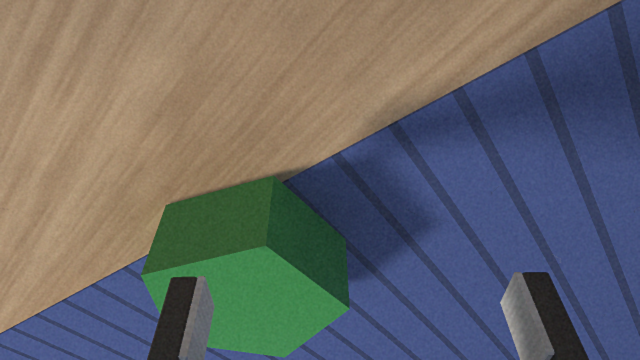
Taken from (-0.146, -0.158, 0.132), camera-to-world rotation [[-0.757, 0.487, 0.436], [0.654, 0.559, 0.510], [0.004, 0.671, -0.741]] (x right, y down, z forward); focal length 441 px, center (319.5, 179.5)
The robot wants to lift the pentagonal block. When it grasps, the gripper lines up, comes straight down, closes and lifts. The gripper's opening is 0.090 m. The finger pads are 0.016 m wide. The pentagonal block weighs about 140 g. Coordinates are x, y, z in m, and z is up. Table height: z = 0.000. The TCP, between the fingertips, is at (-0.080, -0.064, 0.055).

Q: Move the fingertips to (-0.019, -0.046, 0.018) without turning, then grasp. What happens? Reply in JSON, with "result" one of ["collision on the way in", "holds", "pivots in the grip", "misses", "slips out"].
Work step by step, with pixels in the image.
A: Open fingertips: (167, 288) and (368, 286)
Their height above the table: 0.018 m
Way in: clear.
The fingers overlap it by 0.018 m from their tips.
Width at the pads: 0.074 m
Once gripped, the pads press on it about 20° from head-on.
Weight: about 140 g
Center of mass: (249, 273), 0.010 m horizontally from the middle of where it's gripped
The pads can hold that.
Answer: {"result": "holds"}

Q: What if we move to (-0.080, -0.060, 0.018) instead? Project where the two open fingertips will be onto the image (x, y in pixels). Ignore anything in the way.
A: (236, 210) and (479, 206)
